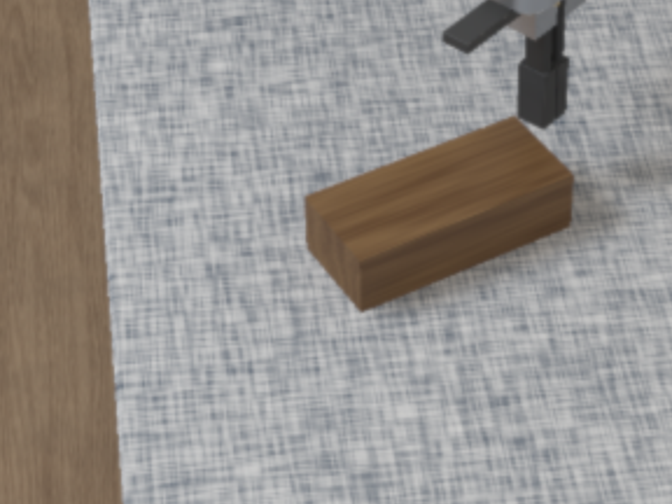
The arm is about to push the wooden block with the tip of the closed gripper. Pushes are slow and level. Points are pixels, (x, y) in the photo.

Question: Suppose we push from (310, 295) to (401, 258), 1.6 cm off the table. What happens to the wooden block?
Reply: It slides, and turns counterclockwise by about 15° (seen from above).
